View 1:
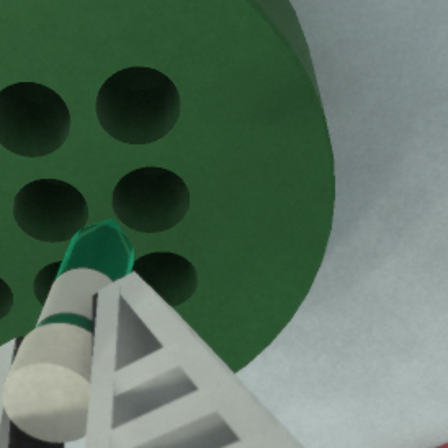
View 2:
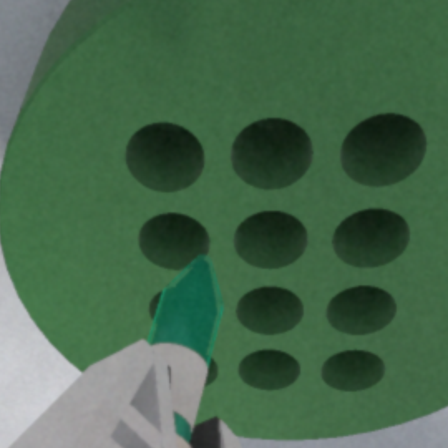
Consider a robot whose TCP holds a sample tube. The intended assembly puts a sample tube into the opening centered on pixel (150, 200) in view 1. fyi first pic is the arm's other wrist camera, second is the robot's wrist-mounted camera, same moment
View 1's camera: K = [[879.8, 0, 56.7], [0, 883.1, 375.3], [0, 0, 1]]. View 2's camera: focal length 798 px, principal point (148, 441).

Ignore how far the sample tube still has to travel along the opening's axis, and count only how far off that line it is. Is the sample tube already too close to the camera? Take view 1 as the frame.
Yes
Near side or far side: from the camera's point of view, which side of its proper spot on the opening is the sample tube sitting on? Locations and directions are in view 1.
Near side
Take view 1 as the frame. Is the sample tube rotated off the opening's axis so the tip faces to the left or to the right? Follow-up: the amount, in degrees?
Right, 6°
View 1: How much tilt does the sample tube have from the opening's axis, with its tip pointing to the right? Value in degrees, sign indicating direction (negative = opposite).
6
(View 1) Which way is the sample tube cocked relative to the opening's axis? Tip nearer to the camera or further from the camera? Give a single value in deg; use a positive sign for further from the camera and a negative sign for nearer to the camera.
7
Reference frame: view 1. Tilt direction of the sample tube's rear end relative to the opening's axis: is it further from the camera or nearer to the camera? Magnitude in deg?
Nearer, 7°
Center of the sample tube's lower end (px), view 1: (110, 226)
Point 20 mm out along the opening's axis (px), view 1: (147, 289)
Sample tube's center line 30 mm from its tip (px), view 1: (62, 369)
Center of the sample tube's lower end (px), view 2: (204, 260)
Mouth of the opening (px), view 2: (271, 155)
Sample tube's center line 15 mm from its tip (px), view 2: (178, 350)
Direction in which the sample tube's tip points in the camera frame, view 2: [0.24, -0.84, 0.48]
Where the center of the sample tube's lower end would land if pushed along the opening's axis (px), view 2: (212, 180)
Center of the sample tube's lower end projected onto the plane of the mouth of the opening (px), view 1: (116, 153)
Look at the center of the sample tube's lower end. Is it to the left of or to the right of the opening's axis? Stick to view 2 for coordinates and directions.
Left
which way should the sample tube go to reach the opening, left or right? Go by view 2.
right
